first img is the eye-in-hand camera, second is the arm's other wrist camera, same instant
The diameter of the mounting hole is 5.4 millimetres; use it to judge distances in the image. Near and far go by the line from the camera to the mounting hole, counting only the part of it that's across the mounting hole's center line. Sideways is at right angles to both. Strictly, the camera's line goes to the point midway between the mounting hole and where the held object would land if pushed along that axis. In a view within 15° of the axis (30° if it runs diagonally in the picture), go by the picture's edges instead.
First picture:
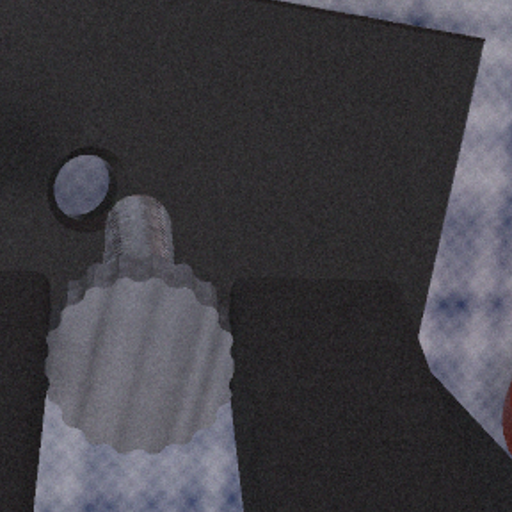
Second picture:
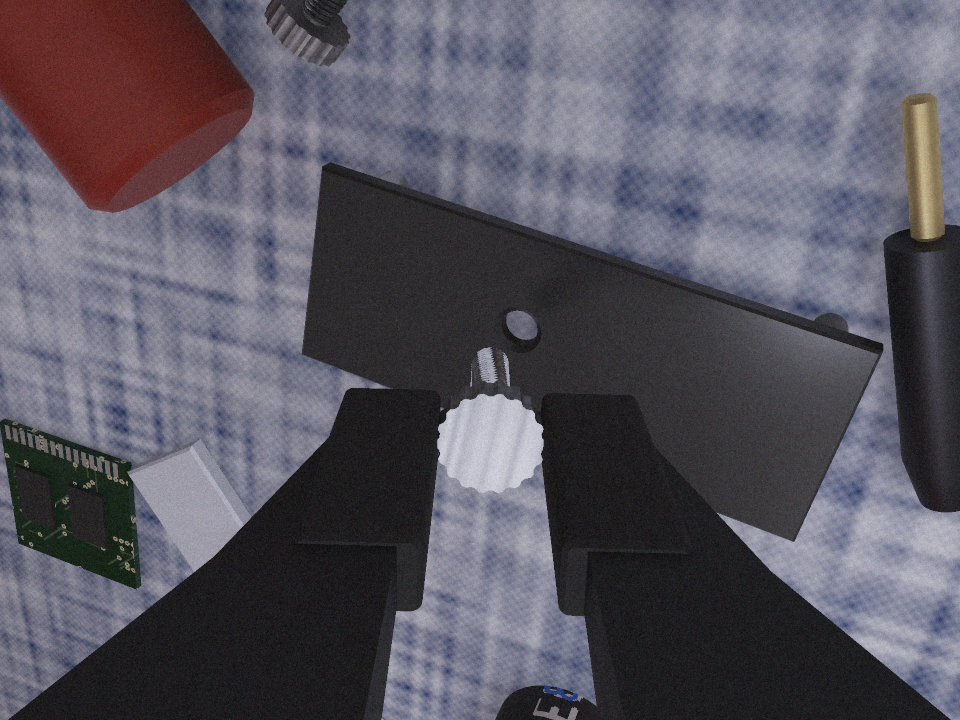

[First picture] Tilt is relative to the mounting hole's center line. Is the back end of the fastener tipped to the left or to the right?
left
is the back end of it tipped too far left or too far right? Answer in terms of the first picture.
left
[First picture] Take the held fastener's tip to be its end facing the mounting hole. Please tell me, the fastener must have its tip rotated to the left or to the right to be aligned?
To the left.
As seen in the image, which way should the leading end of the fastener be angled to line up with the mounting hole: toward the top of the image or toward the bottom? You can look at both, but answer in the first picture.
bottom
